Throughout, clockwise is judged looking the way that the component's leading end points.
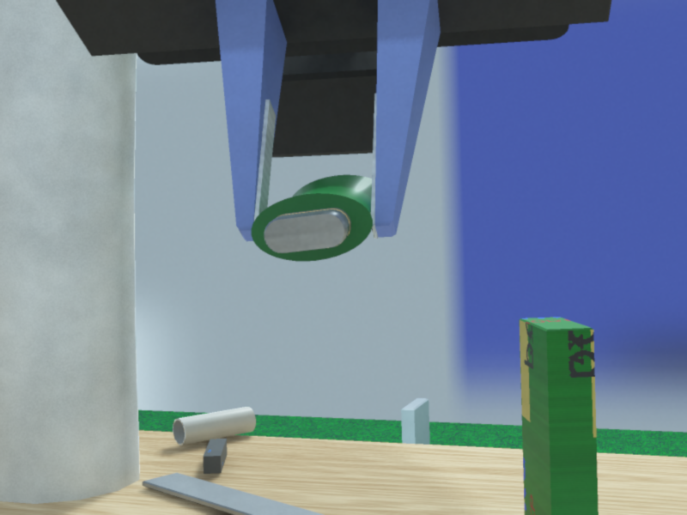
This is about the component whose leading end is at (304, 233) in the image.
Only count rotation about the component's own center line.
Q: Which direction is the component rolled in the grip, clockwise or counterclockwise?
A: clockwise
